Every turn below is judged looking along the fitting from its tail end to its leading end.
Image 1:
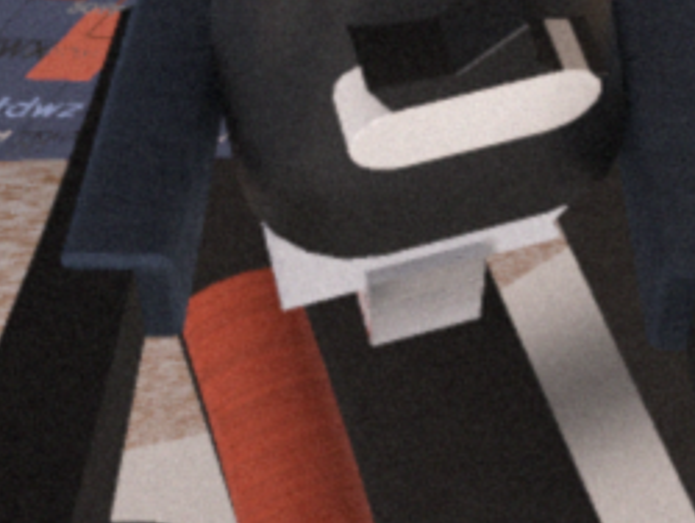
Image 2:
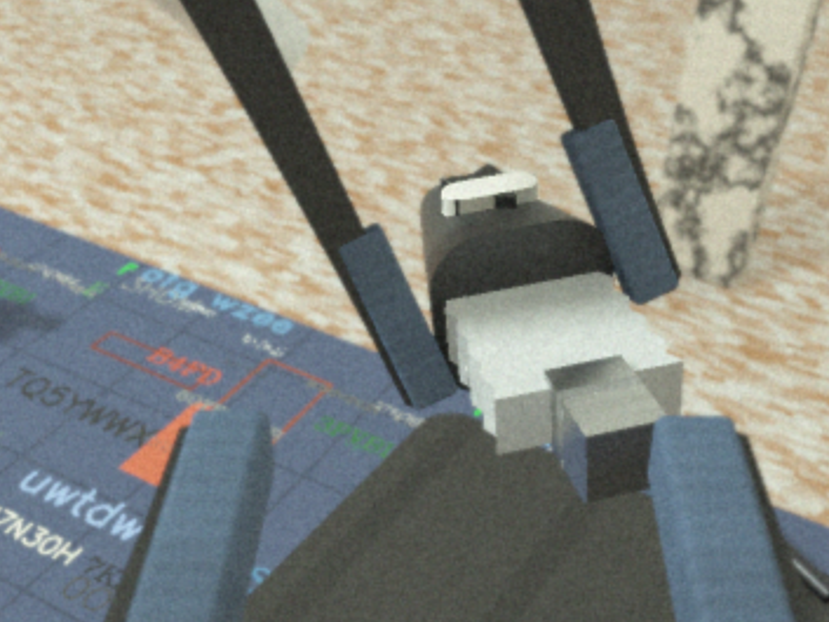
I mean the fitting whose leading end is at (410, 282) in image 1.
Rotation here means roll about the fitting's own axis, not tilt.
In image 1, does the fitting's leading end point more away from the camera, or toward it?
away
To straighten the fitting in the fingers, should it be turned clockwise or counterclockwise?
clockwise
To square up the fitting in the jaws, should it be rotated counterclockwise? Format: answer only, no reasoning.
no
